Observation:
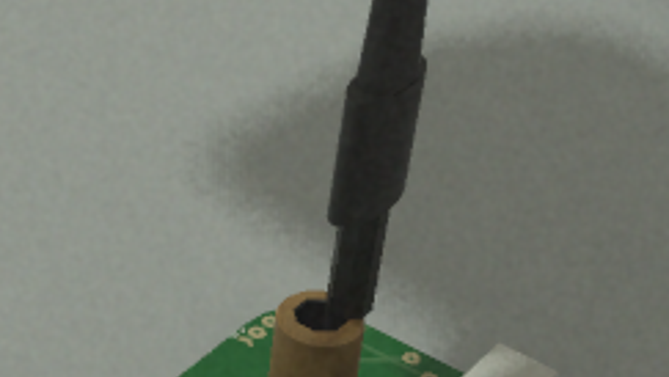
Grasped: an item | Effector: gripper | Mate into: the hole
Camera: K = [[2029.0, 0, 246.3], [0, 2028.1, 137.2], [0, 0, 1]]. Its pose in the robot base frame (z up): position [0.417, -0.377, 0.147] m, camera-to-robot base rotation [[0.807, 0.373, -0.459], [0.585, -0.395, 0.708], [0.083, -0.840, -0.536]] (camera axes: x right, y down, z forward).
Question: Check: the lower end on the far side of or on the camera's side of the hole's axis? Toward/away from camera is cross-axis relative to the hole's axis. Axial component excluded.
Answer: Far side
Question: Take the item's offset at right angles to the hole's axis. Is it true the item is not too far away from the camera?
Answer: No
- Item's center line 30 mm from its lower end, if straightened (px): (385,42)
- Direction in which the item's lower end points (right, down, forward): [-0.10, 0.83, 0.55]
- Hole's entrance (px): (320,315)
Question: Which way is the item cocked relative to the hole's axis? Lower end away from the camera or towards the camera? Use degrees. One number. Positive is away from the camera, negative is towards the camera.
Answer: 1
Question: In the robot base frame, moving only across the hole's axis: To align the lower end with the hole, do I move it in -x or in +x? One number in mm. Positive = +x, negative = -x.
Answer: -1.4
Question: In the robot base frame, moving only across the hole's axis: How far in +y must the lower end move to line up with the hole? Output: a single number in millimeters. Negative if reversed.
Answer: -2.8
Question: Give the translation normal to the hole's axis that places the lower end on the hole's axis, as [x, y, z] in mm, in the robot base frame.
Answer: [-1.4, -2.8, 0.0]
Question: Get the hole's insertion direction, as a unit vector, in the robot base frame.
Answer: [0.00, 0.00, -1.00]
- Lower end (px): (348,306)
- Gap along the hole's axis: 0.2 mm
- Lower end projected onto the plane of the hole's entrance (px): (348,308)
